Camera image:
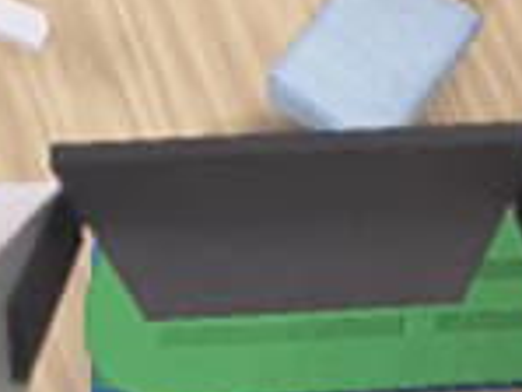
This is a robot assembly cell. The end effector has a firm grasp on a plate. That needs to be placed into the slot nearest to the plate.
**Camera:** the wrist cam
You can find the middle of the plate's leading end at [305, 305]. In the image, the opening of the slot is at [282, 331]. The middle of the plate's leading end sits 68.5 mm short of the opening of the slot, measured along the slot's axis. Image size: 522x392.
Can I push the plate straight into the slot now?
No. Swing the plate's tail end 4 degrees right and 7 degrees down in the image, pivoting on its tip. Then guide it straight in.
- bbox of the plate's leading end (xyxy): [146, 288, 461, 322]
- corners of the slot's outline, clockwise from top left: [159, 328], [402, 316], [403, 335], [159, 348]
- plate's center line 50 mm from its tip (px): [301, 217]
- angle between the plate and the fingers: 34 degrees
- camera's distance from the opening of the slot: 26.9 cm
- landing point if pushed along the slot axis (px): [282, 331]
